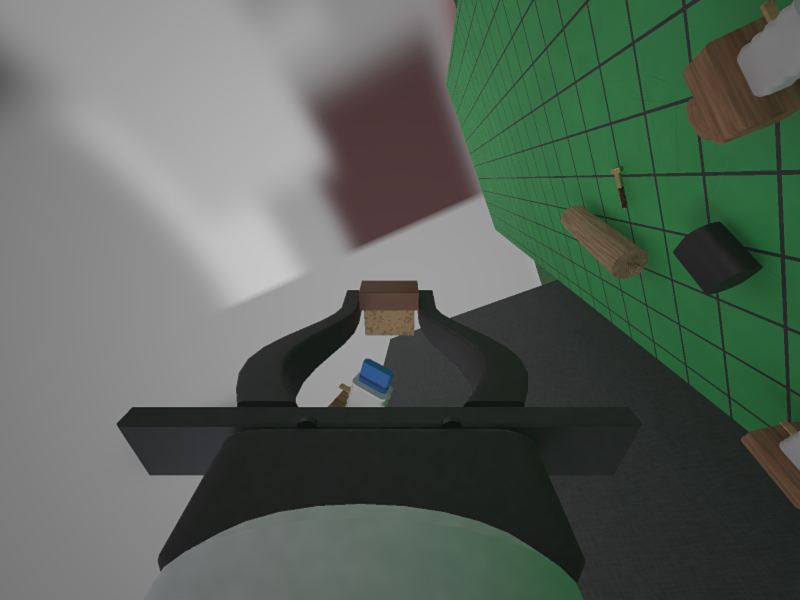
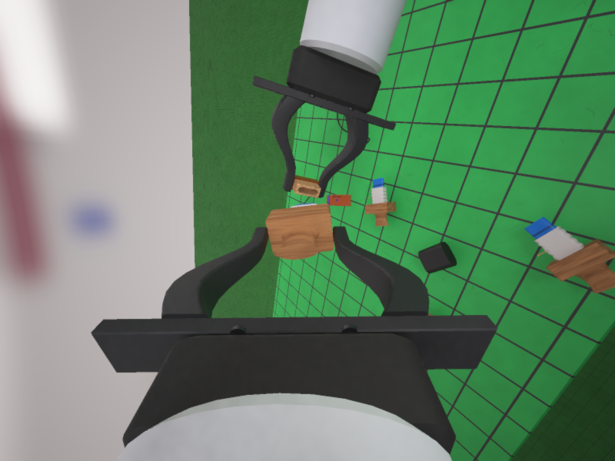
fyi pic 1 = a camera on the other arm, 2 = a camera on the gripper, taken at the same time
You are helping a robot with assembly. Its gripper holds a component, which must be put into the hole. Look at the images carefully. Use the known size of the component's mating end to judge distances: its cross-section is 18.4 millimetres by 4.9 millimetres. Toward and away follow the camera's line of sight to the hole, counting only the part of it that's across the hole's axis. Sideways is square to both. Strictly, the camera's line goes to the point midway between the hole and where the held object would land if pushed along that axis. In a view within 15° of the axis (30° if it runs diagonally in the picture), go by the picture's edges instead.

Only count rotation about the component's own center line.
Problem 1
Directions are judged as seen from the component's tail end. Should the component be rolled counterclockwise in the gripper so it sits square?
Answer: No

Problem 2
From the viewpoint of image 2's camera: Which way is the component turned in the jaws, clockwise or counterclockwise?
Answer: Counterclockwise

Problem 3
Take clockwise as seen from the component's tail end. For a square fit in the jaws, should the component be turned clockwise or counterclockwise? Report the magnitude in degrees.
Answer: 8 degrees clockwise

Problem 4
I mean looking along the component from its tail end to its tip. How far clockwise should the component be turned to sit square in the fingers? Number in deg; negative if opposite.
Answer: 8

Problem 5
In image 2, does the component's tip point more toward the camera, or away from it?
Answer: Away
